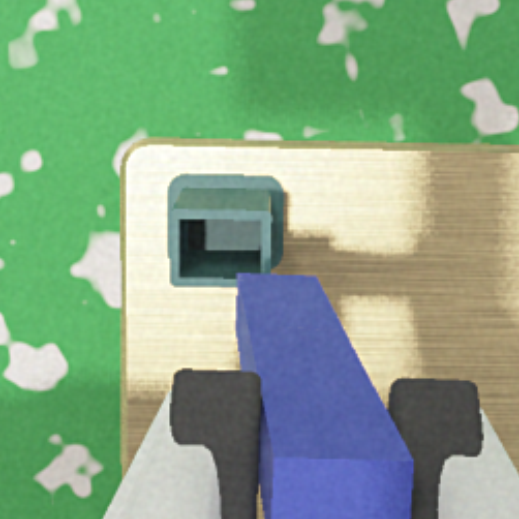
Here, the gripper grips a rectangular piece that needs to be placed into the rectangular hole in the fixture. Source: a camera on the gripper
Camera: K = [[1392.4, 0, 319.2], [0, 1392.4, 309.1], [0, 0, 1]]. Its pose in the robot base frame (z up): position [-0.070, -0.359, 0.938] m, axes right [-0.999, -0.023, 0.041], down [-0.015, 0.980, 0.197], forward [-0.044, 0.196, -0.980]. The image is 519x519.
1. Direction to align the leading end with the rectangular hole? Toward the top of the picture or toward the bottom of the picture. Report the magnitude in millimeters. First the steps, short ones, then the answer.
Leading end at [275, 302], rectangular hole at [220, 249]
Gap along the axis ≈ 0.4 mm
Pushed straight in, it lands at [275, 301]
Its miss has a component of 52.9 px toward the bottom of the picture
Scale that way ≈ 7.59 px/mm
Offset = 52.9 / 7.59 = 7.0 mm
Answer: up, 7.0 mm
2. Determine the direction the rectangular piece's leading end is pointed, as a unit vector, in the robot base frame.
[0.05, 0.01, -1.00]
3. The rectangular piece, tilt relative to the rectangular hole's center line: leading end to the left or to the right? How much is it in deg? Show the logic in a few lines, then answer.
Leading end at [275, 302]
50 mm back along its center line: [307, 400]
If it were straight, that would be at [280, 403]
The difference has a component of 26.7 px to the right
At about 10.54 px/mm, that's 26.7 / 10.54 = 2.5 mm
Its rear end leans asin(2.5 / 50) = 3° that way, so its leading end points to the left
Answer: left, 3°
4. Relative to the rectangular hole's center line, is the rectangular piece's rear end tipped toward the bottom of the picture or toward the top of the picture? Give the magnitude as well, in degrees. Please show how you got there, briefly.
Leading end at [275, 302]
50 mm back along its center line: [307, 400]
If it were straight, that would be at [280, 403]
The difference has a component of 2.2 px toward the top of the picture
At about 10.19 px/mm, that's 2.2 / 10.19 = 0.2 mm
Its rear end leans asin(0.2 / 50) = 0° that way
Answer: 0°
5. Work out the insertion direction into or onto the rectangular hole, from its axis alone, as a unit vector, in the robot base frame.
[0.00, 0.00, -1.00]
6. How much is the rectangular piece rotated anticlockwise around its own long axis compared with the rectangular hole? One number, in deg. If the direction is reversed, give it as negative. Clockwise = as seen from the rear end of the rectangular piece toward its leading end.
-2
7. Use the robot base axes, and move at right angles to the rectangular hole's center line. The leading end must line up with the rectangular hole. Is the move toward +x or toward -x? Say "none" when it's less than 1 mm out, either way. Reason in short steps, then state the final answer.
Move to the right ≈ -7.1 mm, along [-1.00, -0.02, 0.00]
Move toward the bottom of the picture ≈ -7.0 mm, along [-0.02, 1.00, 0.00]
x: -7.1 × -1.0 + -7.0 × -0.02 = 7.2 mm
Answer: +x
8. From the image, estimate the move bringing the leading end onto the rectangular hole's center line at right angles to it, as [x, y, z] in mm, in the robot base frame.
[7.2, -6.8, 0.0]
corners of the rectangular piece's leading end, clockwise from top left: [237, 272], [316, 275], [313, 331], [234, 328]
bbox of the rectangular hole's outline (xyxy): [178, 218, 261, 279]
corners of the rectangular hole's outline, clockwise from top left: [179, 218], [261, 220], [260, 279], [178, 277]
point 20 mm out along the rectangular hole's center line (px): [215, 275]
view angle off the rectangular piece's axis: 11°
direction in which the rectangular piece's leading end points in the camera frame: [-0.09, -0.19, 0.98]
